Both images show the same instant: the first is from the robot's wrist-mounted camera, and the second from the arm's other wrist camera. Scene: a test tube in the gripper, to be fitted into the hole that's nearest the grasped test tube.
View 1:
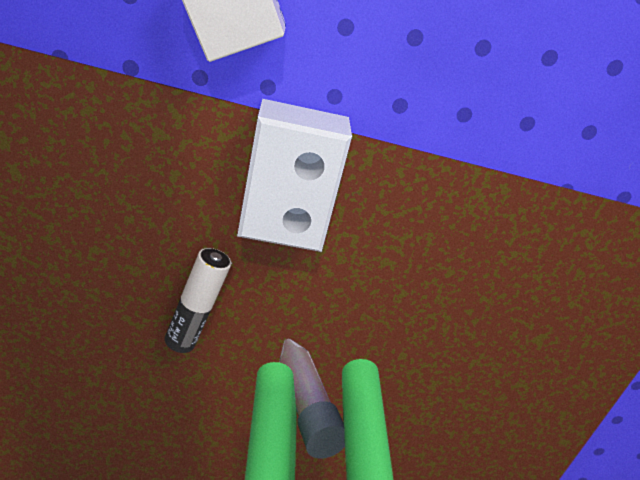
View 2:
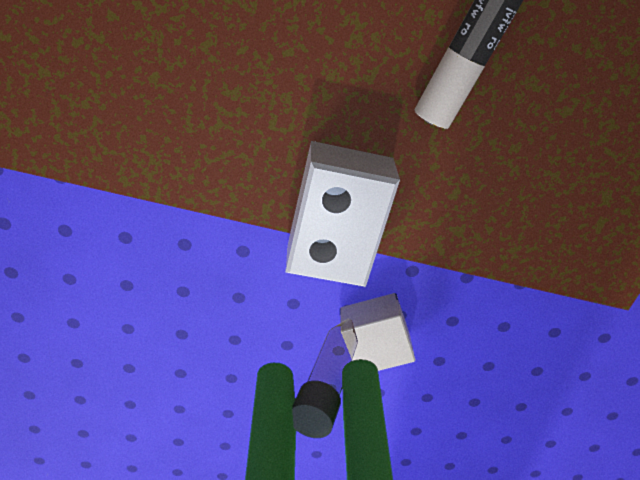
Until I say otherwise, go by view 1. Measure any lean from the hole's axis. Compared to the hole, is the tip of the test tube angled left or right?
Left.
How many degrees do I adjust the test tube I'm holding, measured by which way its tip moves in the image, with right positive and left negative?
17°
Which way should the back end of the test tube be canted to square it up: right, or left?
It should be canted left.
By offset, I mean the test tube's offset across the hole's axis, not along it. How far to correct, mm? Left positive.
-0.9 mm
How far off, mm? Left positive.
0.9 mm
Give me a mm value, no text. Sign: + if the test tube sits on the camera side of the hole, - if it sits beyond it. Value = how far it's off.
0.8
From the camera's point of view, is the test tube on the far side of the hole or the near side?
The near side
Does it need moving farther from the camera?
Yes.
